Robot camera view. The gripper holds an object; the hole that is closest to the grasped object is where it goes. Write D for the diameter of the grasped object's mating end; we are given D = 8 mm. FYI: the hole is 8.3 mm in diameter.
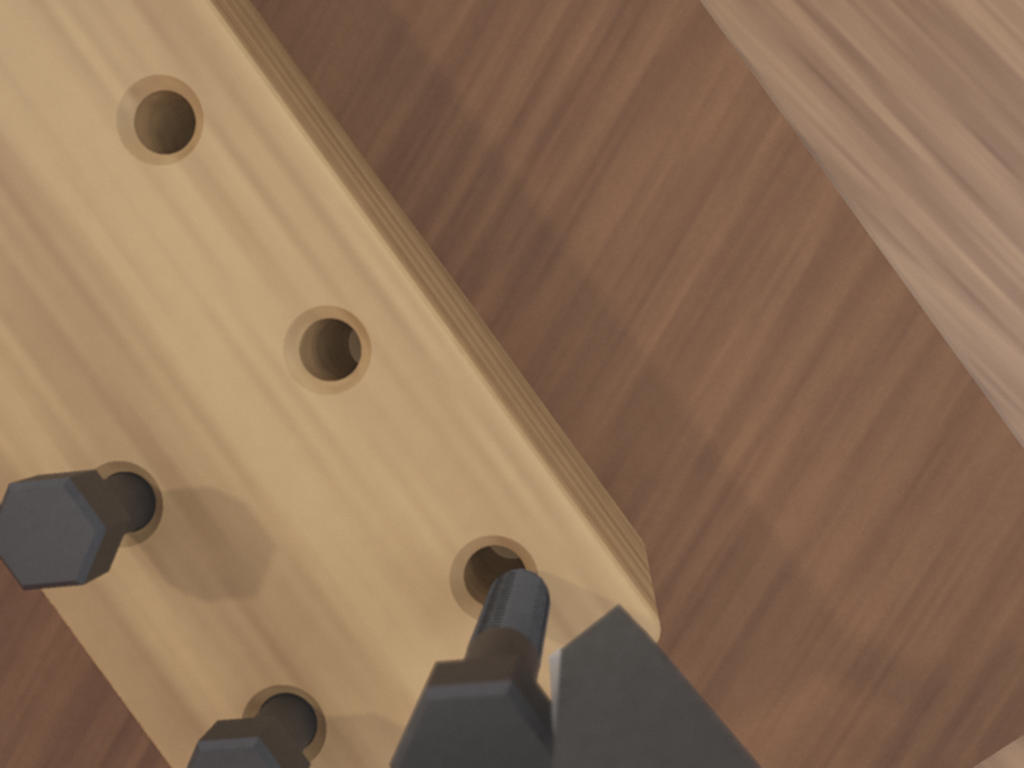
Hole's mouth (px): (493, 579)
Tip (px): (519, 598)
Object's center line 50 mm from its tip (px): (475, 760)
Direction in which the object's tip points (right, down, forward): [0.08, -0.07, 0.99]
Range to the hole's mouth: 14.3 cm
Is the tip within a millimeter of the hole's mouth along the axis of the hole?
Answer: No
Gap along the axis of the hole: 2.6 mm
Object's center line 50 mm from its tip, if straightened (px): (475, 760)
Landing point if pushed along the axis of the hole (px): (521, 593)
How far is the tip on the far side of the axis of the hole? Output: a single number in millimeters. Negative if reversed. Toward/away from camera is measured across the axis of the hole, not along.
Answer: 0.6
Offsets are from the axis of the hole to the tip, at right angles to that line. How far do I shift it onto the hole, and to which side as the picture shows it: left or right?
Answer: 3.9 mm to the left
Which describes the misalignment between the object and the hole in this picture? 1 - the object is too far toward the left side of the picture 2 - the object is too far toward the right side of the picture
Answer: 2
